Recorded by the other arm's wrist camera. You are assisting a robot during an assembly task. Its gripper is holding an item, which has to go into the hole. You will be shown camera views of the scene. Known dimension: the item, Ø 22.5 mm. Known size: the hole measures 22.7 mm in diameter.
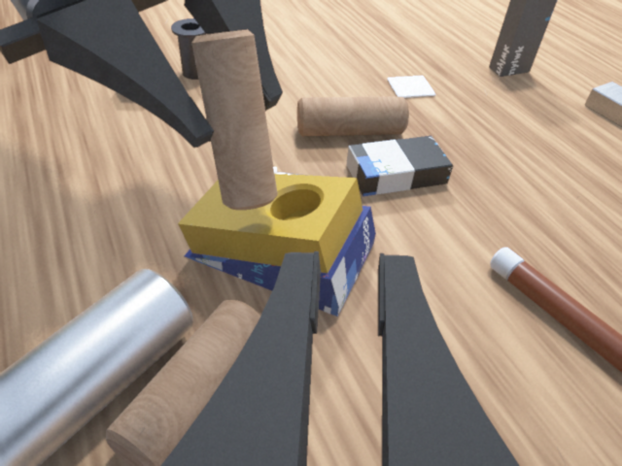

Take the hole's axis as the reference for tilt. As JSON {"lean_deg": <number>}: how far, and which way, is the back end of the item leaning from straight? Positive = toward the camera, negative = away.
{"lean_deg": -15}

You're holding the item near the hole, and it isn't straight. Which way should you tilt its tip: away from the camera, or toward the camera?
away

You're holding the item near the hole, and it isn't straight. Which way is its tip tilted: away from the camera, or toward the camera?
toward

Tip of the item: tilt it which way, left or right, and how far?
9° to the right

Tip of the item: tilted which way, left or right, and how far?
9° to the left

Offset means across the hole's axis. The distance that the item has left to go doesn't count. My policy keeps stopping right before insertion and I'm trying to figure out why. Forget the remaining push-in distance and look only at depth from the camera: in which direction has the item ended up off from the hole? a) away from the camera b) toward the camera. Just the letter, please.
b

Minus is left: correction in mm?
17.4 mm

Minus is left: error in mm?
-17.4 mm
